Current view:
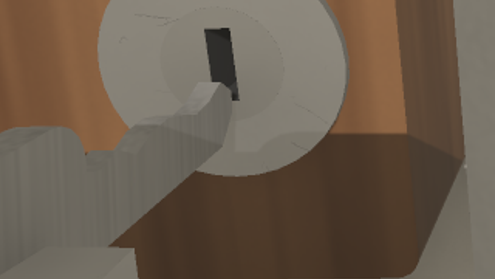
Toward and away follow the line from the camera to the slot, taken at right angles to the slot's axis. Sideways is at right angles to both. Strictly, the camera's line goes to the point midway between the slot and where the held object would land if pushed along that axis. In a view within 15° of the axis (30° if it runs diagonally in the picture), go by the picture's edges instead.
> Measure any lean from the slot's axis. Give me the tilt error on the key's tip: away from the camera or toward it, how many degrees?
Away from the camera, 8.6°
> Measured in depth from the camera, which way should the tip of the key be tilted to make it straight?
Toward the camera
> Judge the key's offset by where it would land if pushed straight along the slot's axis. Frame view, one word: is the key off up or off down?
down
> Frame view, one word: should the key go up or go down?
up
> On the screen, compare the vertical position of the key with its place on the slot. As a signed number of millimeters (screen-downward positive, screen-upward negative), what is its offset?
+3.2 mm
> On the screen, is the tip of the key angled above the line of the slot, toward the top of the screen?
No
